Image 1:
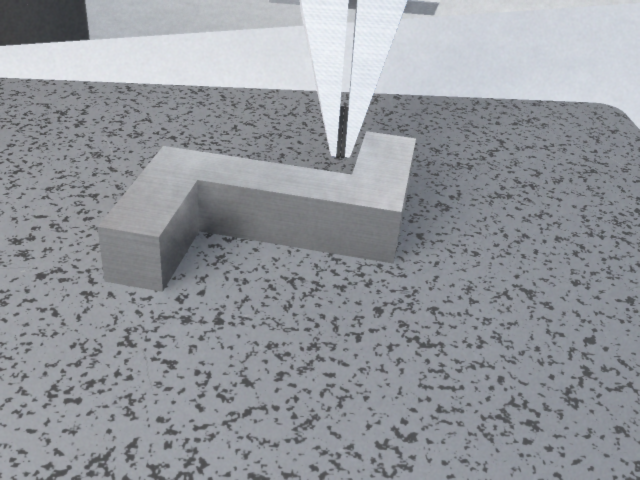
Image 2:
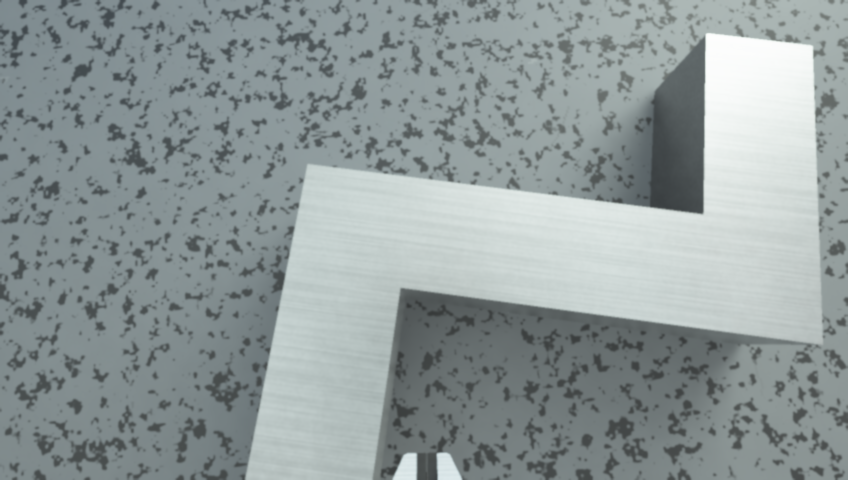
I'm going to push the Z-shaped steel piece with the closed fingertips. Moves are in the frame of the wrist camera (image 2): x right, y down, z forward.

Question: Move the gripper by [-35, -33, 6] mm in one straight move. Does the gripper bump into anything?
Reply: Yes
